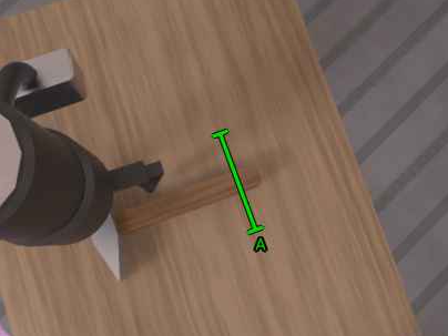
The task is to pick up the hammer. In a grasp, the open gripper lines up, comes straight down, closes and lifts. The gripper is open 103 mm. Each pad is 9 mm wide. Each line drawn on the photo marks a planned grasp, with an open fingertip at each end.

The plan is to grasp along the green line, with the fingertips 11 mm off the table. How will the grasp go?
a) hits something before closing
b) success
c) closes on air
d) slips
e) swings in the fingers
e
